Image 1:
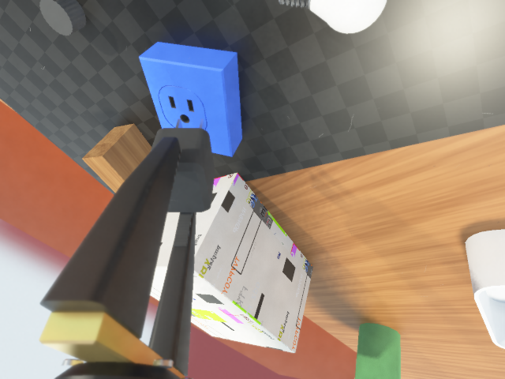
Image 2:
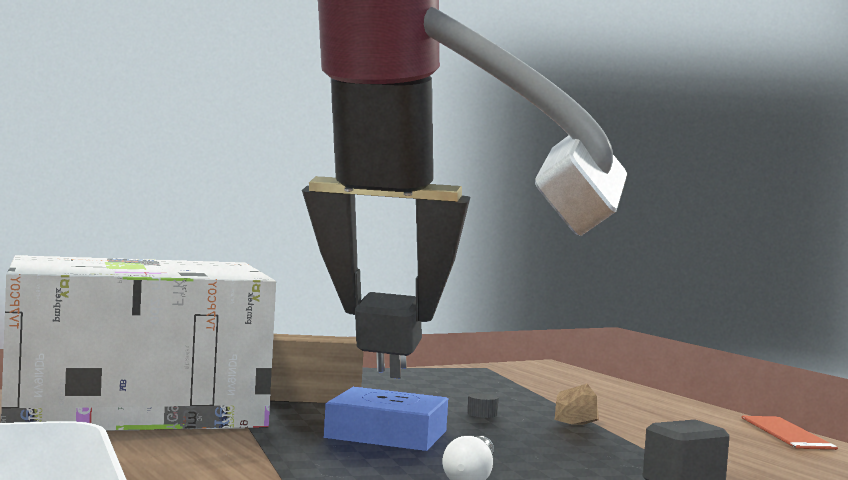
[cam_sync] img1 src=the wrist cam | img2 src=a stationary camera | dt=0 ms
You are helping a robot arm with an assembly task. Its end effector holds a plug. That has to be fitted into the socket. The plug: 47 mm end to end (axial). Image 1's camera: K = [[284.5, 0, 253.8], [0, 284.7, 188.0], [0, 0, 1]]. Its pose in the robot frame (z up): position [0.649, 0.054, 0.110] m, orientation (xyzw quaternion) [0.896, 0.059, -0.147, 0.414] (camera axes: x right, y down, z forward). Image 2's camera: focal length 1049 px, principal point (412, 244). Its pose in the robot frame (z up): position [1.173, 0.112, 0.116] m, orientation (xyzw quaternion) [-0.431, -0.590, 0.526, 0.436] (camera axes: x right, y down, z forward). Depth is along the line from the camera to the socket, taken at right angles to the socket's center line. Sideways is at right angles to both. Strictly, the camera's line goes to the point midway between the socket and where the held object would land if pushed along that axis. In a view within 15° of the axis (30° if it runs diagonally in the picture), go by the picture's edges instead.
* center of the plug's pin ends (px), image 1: (193, 130)
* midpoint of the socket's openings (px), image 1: (183, 111)
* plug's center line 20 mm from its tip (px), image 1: (188, 154)
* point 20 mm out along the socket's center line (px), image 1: (167, 129)
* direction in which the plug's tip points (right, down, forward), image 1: [0.00, -0.76, 0.65]
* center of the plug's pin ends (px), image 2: (390, 372)
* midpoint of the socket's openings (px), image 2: (391, 398)
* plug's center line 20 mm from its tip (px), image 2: (389, 342)
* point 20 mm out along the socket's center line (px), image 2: (393, 366)
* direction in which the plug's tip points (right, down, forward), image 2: [0.02, 0.93, 0.37]
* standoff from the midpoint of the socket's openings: 2.0 cm
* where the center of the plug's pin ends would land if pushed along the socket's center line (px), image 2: (388, 404)
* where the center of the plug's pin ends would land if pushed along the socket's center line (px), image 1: (207, 111)
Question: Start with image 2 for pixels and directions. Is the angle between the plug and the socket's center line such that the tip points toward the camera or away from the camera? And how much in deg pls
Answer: 18° away
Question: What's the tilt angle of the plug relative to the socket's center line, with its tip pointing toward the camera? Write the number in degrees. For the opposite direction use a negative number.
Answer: -18
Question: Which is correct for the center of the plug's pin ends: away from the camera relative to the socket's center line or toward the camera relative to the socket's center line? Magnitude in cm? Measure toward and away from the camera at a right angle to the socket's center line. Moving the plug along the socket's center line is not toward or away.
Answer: 1.8 cm toward
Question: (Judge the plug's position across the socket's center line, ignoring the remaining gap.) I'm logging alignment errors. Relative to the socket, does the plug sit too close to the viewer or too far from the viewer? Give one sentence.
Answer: It sits too close to the viewer.
